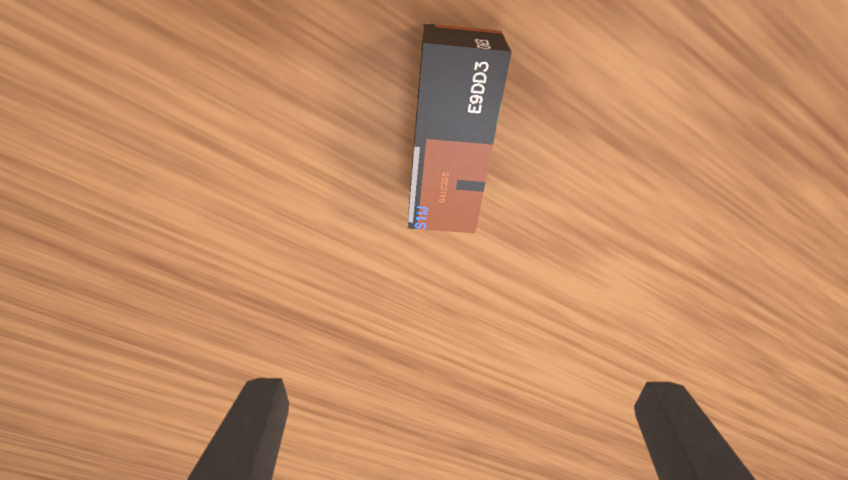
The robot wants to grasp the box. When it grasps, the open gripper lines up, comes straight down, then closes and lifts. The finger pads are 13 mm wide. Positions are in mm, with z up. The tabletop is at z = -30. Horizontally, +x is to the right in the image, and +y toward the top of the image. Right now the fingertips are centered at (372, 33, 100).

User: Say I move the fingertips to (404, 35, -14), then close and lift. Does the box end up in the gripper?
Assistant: No

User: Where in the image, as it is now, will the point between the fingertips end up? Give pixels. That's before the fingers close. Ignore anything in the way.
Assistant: (521, 153)
